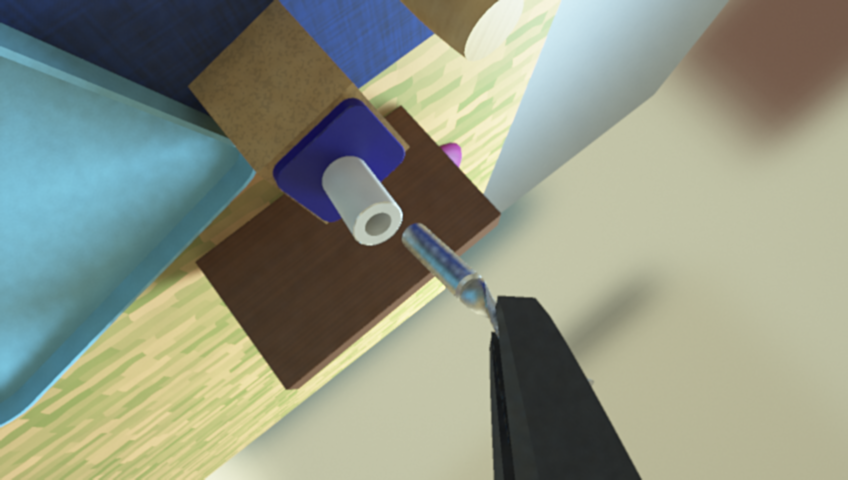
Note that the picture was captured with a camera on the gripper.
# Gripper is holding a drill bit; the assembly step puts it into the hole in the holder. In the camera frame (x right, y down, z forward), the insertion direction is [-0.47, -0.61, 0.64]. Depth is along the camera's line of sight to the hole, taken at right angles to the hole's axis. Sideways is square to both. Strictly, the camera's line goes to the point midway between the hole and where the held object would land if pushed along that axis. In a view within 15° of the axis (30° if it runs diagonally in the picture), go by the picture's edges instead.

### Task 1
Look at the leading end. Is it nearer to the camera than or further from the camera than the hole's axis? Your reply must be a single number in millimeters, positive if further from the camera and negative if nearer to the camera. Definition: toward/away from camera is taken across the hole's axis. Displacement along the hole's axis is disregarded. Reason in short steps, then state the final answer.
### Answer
Leading end at (413, 234), hole at (378, 224)
Gap along the axis ≈ 9.3 mm
Pushed straight in, it lands at (401, 218)
Its miss has a component of 8.8 px further from the camera
Scale that way ≈ 1.97 px/mm
Offset = 8.8 / 1.97 = 4.5 mm
Answer: +4.5
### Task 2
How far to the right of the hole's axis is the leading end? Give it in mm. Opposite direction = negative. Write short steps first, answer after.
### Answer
Leading end at (413, 234), hole at (378, 224)
Gap along the axis ≈ 9.3 mm
Pushed straight in, it lands at (401, 218)
Its miss has a component of 22.0 px to the right
Scale that way ≈ 2.85 px/mm
Offset = 22.0 / 2.85 = 7.7 mm
Answer: +7.7
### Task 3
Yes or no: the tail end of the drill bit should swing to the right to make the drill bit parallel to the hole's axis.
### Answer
No
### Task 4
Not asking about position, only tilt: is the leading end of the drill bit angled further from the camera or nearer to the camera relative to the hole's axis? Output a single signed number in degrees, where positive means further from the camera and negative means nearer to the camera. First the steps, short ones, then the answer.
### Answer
Leading end at (413, 234)
30 mm back along its center line: (460, 279)
If it were straight, that would be at (458, 294)
The difference has a component of 9.1 px nearer to the camera
At about 1.82 px/mm, that's 9.1 / 1.82 = 5.0 mm
Its tail end leans asin(5.0 / 30) = 10° that way, so its leading end points further from the camera
Answer: +10
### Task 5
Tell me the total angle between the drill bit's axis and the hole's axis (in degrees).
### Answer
11°
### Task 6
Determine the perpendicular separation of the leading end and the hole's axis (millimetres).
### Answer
8.9 mm
